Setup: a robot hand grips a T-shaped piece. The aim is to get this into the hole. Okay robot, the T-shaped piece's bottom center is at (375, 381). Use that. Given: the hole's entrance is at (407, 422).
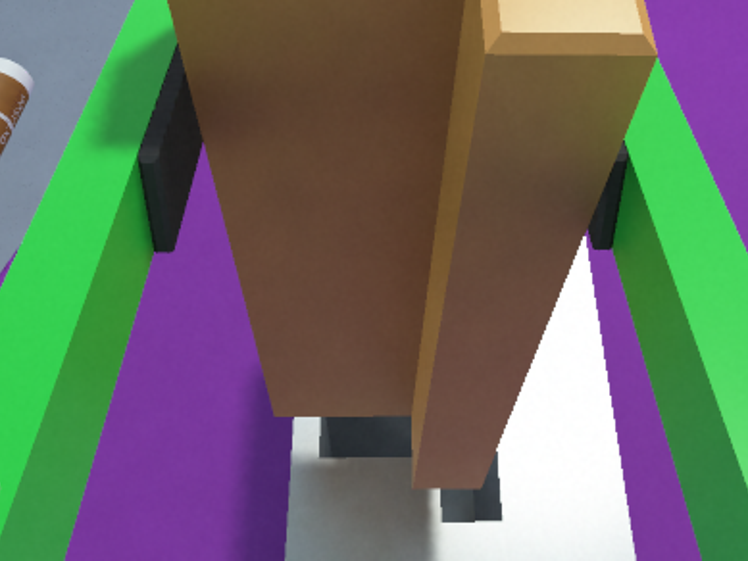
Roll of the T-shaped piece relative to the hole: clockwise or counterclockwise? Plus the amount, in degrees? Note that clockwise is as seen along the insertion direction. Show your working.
Across its bottom, its midline runs from (283, 381) to (467, 380)
Matched to the hole, that would run from (283, 381) to (467, 380)
So it's rolled about 0°
=> 0°
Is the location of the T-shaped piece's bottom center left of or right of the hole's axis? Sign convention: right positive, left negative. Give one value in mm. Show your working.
Bottom at (375, 381), hole at (407, 422)
Gap along the axis ≈ 31.4 mm
Pushed straight in, it lands at (376, 424)
Its miss has a component of 31.3 px left
Scale that way ≈ 4.25 px/mm
Offset = 31.3 / 4.25 = 7.4 mm
=> -7.4
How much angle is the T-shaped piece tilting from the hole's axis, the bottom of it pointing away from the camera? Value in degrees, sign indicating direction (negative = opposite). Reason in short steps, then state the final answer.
Bottom at (375, 381)
50 mm back along its center line: (378, 283)
If it were straight, that would be at (374, 283)
The difference has a component of 0.2 px farther from the camera
At about 5.83 px/mm, that's 0.2 / 5.83 = 0.0 mm
Its tail end leans asin(0.0 / 50) = 0° that way
=> 0
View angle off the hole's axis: 15°
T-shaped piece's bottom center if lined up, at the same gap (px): (411, 378)
